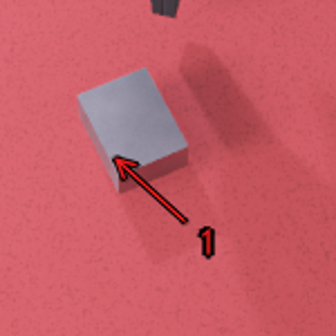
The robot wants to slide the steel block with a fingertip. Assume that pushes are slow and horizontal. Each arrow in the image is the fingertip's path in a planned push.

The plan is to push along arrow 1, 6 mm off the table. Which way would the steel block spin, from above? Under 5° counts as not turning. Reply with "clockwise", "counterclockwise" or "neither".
clockwise
